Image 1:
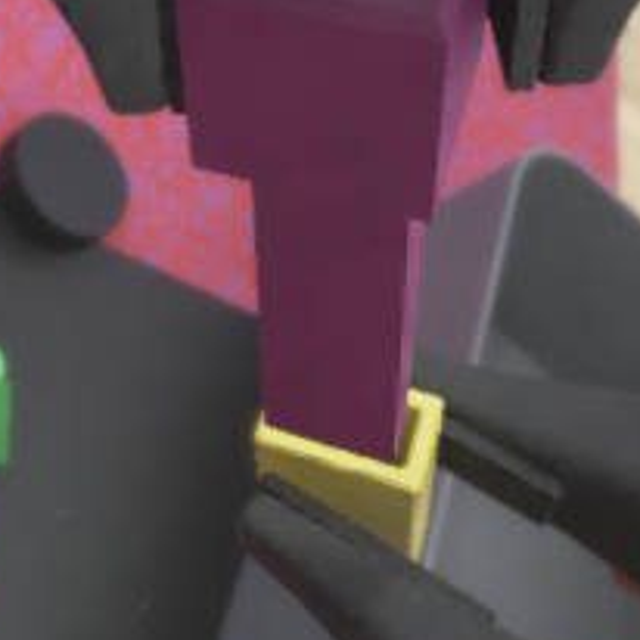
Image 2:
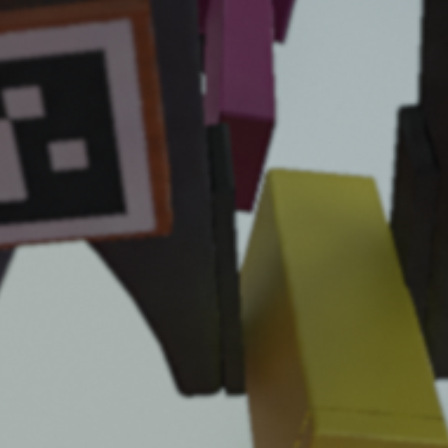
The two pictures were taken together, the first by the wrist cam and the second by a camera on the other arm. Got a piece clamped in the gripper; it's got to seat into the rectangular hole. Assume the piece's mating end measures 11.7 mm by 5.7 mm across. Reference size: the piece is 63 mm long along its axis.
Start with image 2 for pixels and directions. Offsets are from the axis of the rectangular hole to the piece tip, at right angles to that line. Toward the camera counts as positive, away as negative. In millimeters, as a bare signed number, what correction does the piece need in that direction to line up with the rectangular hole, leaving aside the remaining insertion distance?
-1.9

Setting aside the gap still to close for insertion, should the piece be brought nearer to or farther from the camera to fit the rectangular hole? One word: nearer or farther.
farther

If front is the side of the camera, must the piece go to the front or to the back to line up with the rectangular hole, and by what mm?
To the back, 1.9 mm.

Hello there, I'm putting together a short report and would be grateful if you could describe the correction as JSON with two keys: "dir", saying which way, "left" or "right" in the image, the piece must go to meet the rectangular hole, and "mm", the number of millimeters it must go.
{"dir": "right", "mm": 4.9}

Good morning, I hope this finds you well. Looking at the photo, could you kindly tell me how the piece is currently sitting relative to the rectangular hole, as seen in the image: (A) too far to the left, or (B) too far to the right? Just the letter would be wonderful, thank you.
A

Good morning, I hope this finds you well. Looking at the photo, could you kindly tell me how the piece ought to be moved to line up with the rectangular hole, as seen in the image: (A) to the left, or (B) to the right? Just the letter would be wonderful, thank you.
B

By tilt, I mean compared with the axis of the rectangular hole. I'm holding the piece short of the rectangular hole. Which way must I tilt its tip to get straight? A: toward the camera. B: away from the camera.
B

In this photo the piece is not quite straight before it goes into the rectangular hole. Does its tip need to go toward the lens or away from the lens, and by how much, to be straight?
Away from the lens, 3°

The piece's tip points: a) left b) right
a
